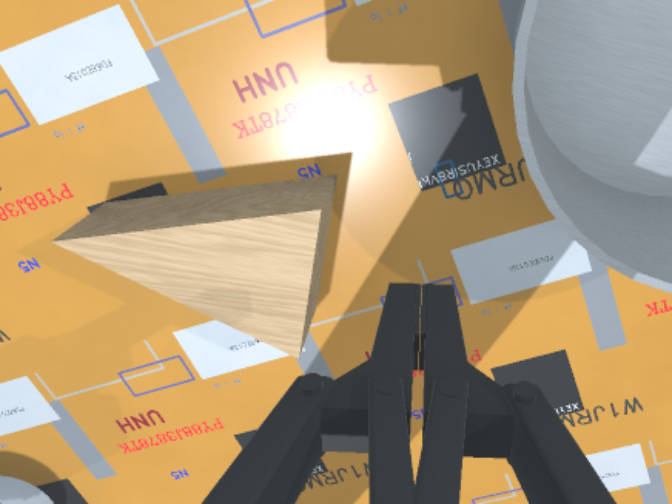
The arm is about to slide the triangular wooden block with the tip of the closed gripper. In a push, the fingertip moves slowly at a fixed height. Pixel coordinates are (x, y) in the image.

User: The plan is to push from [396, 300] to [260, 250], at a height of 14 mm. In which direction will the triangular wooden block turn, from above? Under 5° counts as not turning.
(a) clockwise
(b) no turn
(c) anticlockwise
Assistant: b
